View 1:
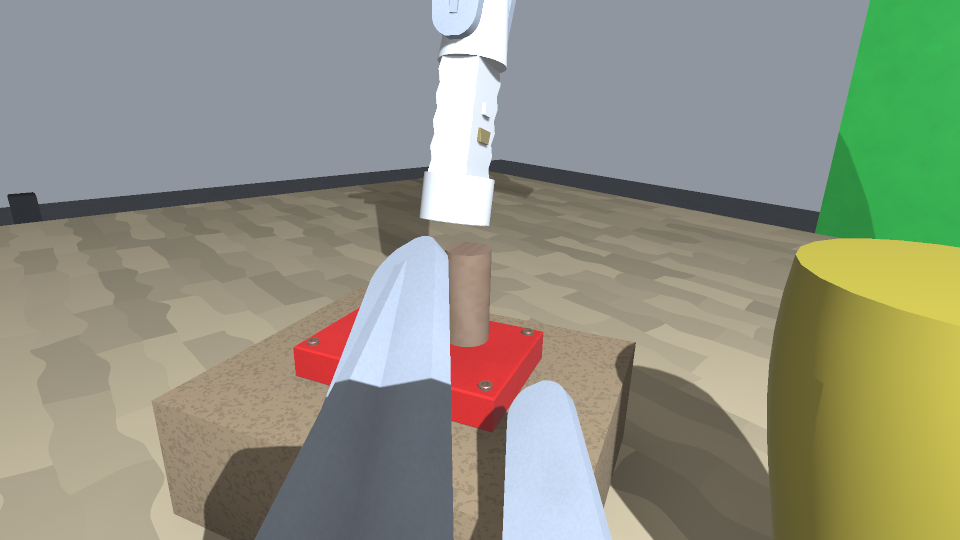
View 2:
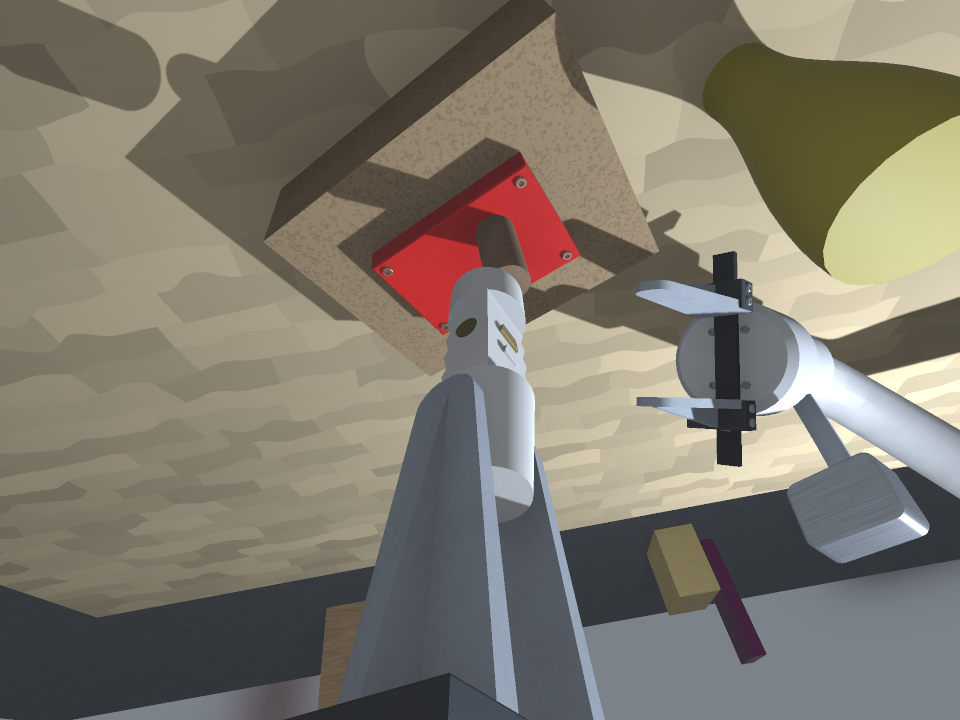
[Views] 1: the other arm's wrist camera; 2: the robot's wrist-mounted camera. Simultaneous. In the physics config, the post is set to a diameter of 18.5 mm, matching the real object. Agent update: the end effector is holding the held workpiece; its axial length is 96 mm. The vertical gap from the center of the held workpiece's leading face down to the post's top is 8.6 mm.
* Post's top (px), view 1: (468, 248)
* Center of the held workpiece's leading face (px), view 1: (454, 222)
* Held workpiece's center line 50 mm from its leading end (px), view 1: (468, 97)
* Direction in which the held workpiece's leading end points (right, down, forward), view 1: [-0.12, 0.99, 0.10]
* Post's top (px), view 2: (508, 283)
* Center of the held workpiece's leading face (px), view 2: (486, 299)
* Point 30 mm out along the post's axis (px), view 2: (522, 333)
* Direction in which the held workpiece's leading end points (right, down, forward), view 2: [0.01, -0.58, 0.81]
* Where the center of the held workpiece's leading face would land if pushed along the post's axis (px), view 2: (483, 286)
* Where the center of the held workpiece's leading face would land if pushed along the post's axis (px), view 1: (454, 242)
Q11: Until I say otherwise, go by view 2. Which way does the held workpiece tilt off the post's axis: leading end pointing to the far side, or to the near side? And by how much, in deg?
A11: Far side, 13°
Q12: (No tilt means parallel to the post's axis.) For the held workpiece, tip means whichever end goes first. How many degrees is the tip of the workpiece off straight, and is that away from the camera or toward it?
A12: 13°, away from the camera
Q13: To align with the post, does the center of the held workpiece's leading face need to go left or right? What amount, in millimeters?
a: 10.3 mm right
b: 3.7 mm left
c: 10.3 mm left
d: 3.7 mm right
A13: a
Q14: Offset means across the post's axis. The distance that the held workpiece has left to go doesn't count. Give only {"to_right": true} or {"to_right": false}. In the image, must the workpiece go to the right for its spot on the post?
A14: {"to_right": true}
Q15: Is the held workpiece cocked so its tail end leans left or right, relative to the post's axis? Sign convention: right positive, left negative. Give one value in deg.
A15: -5
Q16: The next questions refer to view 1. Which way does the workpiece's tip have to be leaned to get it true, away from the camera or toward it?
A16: Away
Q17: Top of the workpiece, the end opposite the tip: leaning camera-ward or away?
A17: Away
